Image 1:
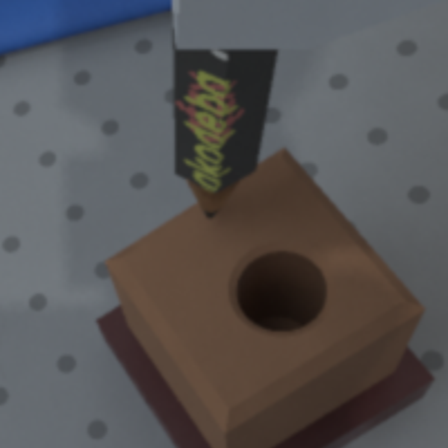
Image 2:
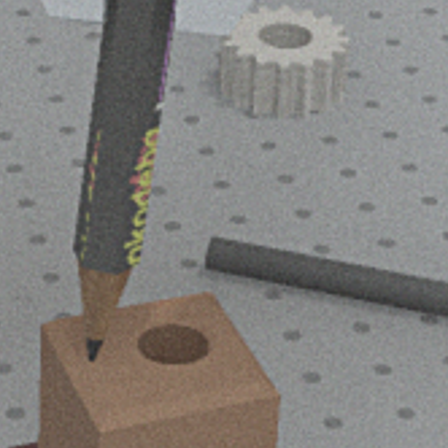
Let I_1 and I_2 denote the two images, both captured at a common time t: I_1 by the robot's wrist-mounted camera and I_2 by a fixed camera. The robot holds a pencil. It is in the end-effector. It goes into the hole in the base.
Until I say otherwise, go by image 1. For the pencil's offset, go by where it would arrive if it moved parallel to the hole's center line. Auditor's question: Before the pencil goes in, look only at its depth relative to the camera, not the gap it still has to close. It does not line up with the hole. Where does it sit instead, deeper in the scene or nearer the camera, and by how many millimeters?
Deeper in the scene, 11.2 mm
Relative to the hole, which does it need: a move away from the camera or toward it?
toward
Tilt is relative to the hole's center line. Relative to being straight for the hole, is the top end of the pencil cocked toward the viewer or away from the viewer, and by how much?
Toward the viewer, 4°
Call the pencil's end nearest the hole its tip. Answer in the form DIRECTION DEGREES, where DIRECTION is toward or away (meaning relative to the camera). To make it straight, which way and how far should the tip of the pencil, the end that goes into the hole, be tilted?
toward 4
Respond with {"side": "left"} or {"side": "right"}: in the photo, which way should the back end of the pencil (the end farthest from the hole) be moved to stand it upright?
{"side": "left"}
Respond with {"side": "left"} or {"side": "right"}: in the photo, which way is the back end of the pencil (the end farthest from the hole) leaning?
{"side": "right"}
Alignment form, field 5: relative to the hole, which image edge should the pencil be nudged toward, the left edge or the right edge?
Right edge
